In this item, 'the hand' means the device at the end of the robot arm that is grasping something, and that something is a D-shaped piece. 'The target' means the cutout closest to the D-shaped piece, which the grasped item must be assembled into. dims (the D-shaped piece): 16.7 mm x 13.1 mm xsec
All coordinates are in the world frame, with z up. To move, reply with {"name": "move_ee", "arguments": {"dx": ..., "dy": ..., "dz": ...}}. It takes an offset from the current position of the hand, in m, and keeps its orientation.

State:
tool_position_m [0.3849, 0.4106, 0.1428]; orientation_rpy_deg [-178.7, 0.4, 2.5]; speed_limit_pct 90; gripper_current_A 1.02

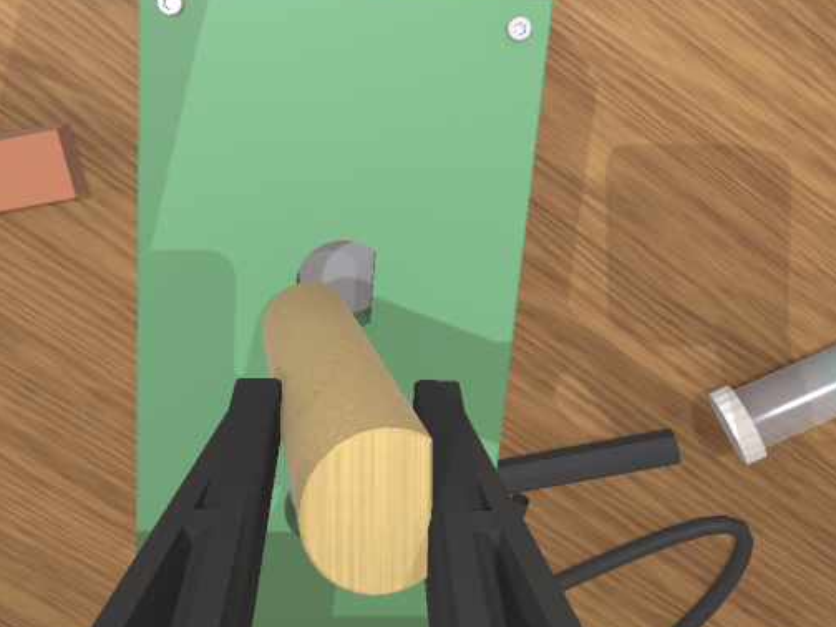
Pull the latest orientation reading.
[-178.7, 0.4, 2.5]

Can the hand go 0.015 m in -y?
{"name": "move_ee", "arguments": {"dx": 0.0000, "dy": -0.0150, "dz": 0.0000}}
